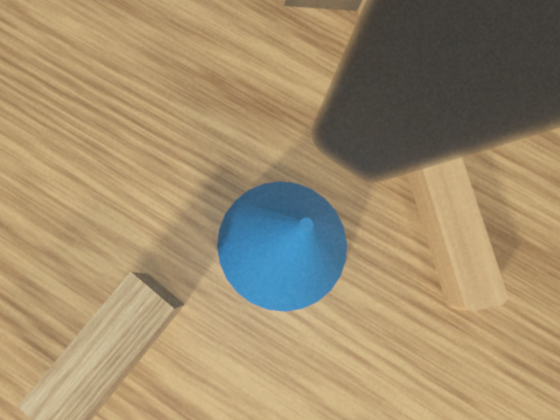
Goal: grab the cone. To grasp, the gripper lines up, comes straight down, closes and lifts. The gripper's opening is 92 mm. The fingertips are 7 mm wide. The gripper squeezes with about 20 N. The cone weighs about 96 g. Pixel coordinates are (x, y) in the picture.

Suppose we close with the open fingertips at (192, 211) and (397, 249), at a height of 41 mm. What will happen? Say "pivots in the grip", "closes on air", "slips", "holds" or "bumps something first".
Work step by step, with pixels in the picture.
Way in: clear.
The fingers overlap it by 37 mm from their tips.
Width at the pads: 34 mm
Once gripped, the pads press on it about 25° from head-on.
Weight: about 96 g
Center of mass: (286, 240), 3 mm horizontally from the middle of where it's gripped
The pads can hold that.
Answer: holds
